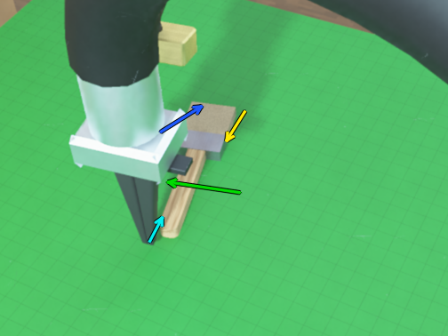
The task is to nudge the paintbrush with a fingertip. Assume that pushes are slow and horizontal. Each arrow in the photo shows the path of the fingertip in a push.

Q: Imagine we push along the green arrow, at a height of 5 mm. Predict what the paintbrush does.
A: It slides, and turns clockwise by about 20° (seen from above).
